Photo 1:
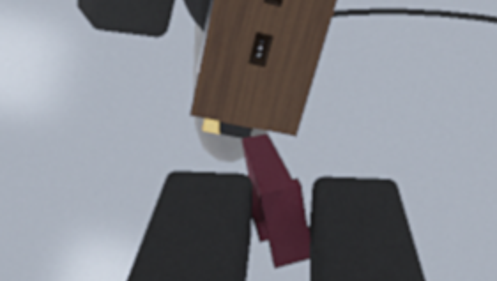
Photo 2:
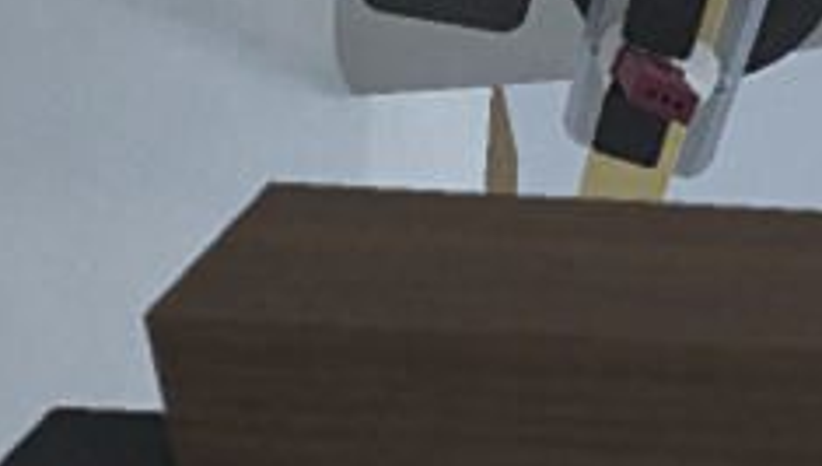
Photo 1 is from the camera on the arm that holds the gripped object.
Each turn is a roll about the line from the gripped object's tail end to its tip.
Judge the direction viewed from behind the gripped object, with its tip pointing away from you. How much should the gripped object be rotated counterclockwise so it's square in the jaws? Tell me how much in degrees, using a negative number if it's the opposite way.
-11
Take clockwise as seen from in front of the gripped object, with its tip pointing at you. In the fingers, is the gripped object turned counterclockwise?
no
